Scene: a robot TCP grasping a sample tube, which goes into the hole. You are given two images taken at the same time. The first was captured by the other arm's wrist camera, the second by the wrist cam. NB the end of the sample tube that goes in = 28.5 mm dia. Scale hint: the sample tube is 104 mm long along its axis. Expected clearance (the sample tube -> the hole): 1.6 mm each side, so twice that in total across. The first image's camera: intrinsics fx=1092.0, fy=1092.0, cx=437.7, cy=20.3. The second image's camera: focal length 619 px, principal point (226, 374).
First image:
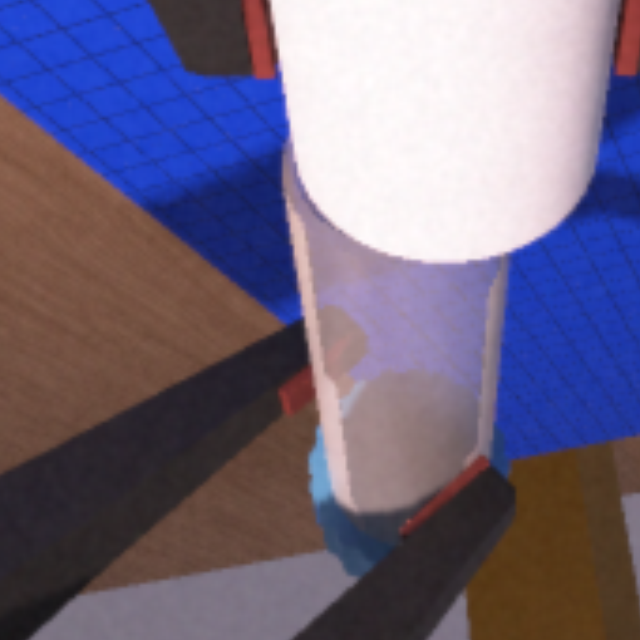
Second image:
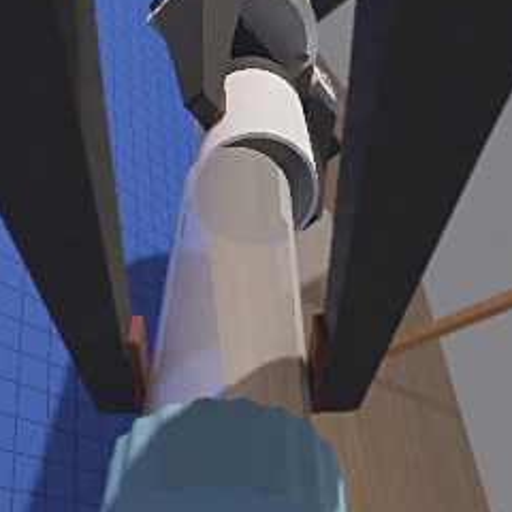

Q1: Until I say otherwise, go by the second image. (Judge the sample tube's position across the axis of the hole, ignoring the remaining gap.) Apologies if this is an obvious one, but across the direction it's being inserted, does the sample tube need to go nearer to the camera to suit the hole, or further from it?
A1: further

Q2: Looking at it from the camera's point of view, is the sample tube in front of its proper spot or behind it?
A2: front

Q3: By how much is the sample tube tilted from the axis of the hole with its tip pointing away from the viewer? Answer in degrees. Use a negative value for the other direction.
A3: 0

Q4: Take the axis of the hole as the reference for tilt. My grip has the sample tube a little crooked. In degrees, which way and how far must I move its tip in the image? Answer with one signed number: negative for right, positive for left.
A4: 2°

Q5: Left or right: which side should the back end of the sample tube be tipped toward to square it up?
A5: Right

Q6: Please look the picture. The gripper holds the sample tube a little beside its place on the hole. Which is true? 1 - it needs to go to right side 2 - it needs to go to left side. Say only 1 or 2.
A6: 1

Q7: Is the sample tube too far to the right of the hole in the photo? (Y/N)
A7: N
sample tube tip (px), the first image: (400, 154)
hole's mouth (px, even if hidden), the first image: (446, 132)
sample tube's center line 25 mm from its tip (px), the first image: (403, 267)
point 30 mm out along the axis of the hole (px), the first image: (447, 277)
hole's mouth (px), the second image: (255, 194)
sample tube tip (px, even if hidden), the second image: (235, 198)
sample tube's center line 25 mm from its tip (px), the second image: (233, 251)
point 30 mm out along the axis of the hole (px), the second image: (259, 255)
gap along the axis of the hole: 6.8 mm
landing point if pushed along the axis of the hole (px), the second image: (235, 186)
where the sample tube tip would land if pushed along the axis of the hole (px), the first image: (398, 117)
